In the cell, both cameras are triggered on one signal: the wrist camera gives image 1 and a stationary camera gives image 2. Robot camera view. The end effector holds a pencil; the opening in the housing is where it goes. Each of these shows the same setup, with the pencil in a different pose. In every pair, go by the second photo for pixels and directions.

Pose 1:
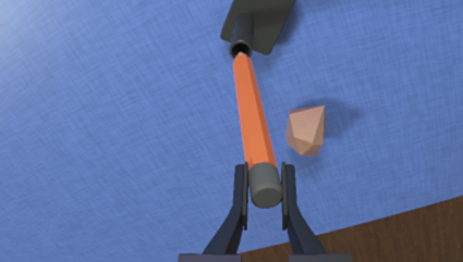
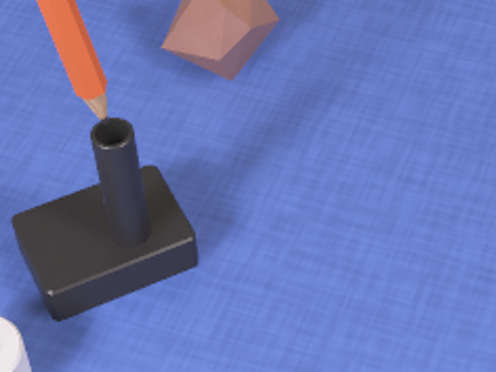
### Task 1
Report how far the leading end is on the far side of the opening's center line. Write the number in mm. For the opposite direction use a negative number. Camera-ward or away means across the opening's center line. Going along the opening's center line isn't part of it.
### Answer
-0.9
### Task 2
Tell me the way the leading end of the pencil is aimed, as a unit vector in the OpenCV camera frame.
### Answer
[0.10, 0.69, 0.72]

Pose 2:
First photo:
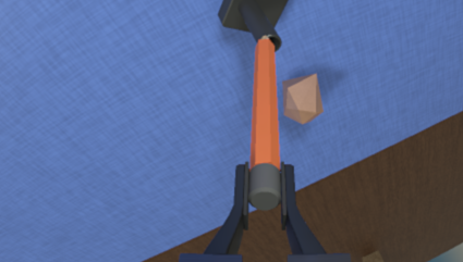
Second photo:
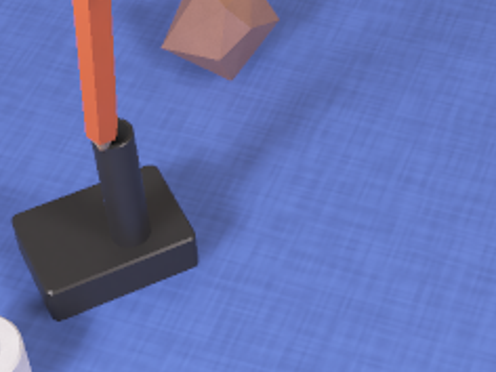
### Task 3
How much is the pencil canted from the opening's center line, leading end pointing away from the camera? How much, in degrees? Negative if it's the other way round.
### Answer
+20
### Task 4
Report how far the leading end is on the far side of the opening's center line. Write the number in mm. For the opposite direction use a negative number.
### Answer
-8.2
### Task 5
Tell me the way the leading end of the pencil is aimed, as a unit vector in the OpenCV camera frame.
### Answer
[-0.19, 0.42, 0.89]
